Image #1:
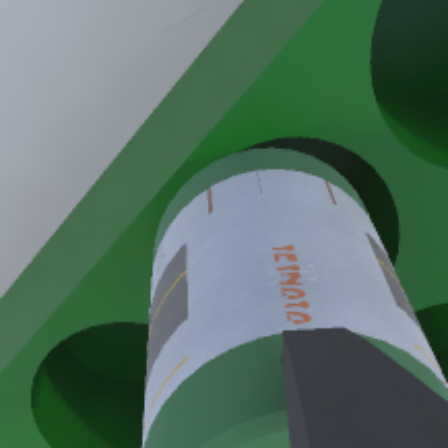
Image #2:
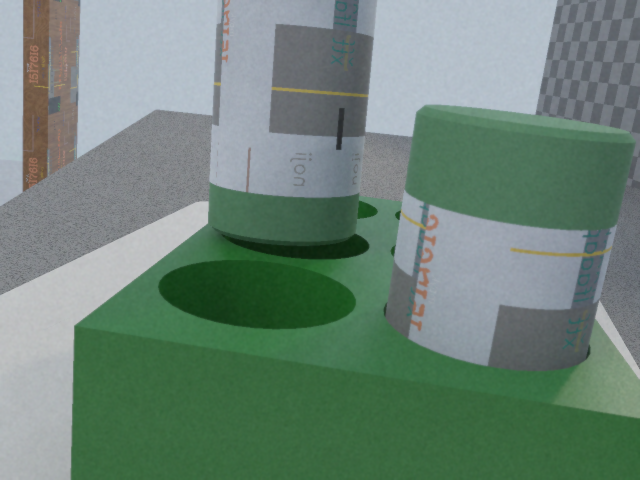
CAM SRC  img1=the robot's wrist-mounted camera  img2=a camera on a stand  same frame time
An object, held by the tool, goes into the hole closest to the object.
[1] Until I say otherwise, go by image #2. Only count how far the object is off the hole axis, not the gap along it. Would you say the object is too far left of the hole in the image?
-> Yes

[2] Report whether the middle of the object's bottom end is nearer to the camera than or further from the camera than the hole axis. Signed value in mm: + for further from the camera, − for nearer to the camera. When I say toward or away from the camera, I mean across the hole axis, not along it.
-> -4.2

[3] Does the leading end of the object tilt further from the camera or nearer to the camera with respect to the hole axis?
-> nearer

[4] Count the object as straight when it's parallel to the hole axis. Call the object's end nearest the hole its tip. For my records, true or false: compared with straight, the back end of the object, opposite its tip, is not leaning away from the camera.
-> False

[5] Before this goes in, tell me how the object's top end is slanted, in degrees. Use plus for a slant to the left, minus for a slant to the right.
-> +2.0°

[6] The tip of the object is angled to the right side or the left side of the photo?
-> It is angled to the right side.
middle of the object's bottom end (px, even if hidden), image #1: (262, 258)
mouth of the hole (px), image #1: (287, 251)
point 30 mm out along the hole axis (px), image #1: (299, 308)
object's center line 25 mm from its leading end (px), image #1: (270, 301)
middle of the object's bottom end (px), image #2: (282, 229)
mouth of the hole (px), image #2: (295, 236)
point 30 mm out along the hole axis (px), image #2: (303, 162)
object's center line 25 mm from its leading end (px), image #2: (286, 166)
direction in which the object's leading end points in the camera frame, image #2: [-0.08, 0.97, 0.21]
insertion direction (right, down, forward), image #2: [-0.11, 0.96, 0.26]
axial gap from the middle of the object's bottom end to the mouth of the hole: 3.4 mm
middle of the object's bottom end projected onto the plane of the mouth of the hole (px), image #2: (281, 237)
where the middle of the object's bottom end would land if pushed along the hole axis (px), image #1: (261, 253)
